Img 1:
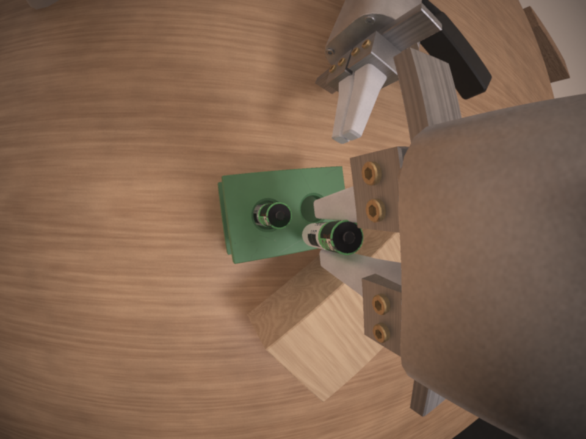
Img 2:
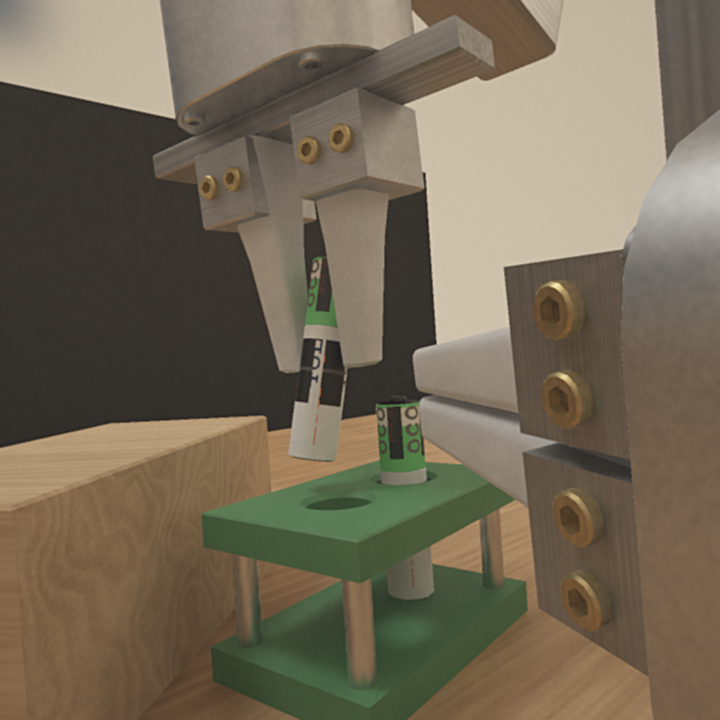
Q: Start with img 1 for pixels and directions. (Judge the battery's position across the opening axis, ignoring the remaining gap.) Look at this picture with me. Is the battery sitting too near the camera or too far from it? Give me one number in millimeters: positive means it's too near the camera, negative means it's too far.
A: +3 mm
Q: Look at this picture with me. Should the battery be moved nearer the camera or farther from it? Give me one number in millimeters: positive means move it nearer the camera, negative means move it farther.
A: -3 mm
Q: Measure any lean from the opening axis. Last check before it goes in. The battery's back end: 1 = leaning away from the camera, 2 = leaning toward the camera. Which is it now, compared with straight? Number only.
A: 2
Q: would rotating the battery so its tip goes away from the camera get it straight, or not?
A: no
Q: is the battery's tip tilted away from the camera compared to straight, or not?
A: yes
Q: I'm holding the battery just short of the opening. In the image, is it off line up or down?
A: down
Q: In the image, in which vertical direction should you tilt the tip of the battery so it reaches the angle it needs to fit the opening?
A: Up
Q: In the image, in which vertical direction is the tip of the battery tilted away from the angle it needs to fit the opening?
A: Down
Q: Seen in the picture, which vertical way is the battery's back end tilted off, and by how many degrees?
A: Up, 2.9°
